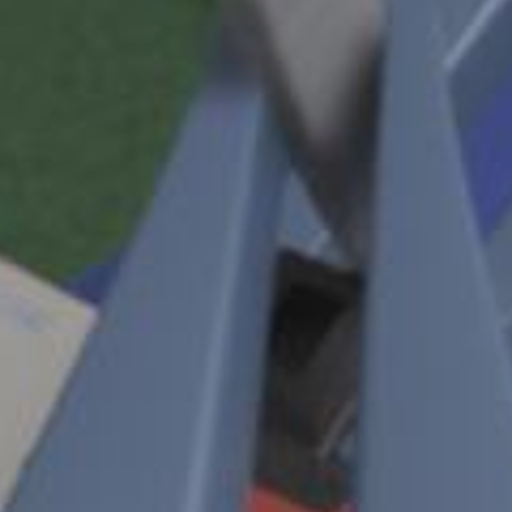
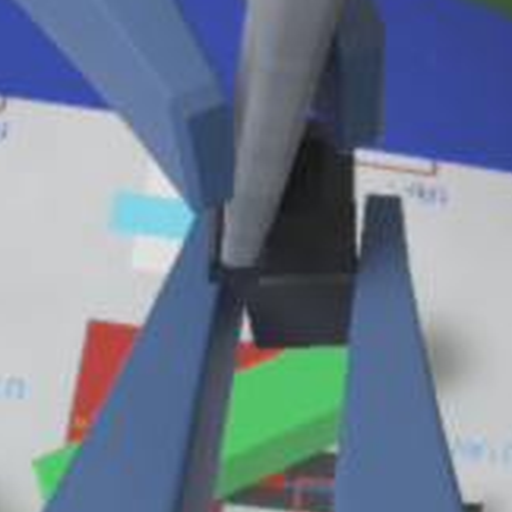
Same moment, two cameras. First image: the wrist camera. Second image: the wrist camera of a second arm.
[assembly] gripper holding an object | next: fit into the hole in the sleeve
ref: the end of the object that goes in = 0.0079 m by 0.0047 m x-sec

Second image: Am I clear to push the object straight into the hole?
Not yet. Swing the object's rear end 12° to the left, pivoting on its leading end. Shift the object 6.7 mm to the right and 8.2 mm further from the camera. Then slide it straight in.
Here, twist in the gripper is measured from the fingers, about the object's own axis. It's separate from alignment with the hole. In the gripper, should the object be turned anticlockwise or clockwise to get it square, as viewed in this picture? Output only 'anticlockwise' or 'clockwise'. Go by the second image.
anticlockwise
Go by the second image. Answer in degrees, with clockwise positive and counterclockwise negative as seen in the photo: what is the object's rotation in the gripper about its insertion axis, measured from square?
+24°
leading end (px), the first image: (398, 267)
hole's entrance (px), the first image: (297, 327)
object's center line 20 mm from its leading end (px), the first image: (344, 115)
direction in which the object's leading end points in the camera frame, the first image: [0.16, 0.69, 0.71]
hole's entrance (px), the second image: (294, 176)
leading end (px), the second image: (232, 249)
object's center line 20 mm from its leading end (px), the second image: (261, 117)
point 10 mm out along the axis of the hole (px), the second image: (288, 112)
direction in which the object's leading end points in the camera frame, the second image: [-0.27, 0.50, 0.82]
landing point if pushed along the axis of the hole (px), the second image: (234, 257)
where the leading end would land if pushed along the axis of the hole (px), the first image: (398, 275)
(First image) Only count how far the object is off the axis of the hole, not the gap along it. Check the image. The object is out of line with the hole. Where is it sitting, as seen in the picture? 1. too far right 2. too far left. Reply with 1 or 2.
1
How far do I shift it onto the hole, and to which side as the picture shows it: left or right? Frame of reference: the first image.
9.7 mm to the left
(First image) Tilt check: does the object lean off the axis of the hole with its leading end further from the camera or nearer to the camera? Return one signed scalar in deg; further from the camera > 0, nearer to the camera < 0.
-7
